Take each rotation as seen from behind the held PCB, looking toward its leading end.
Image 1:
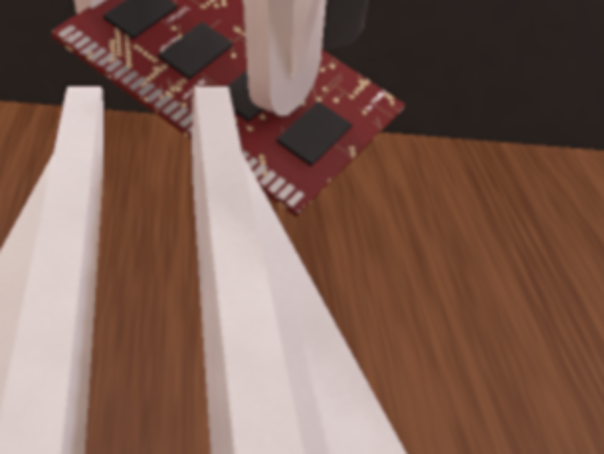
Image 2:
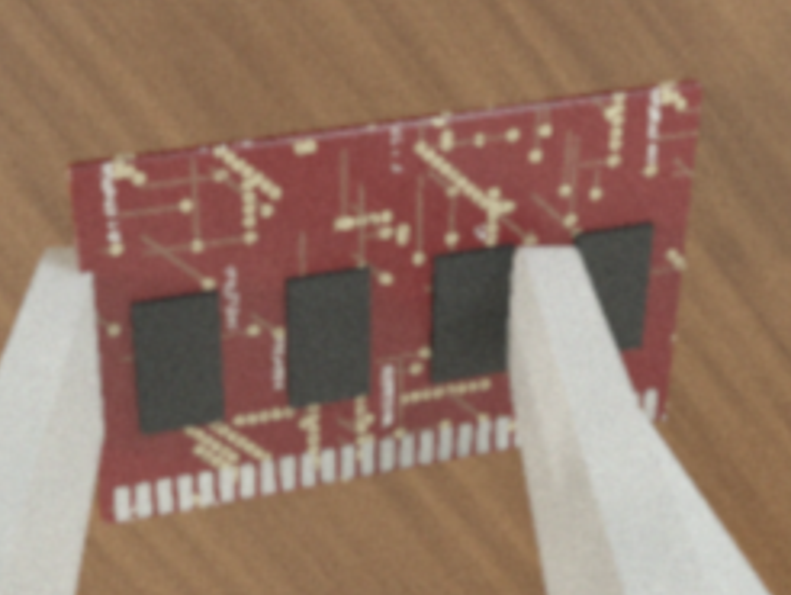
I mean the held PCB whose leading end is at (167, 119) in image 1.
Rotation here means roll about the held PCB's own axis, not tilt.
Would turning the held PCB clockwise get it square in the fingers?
yes
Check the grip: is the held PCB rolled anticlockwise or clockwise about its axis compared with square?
anticlockwise
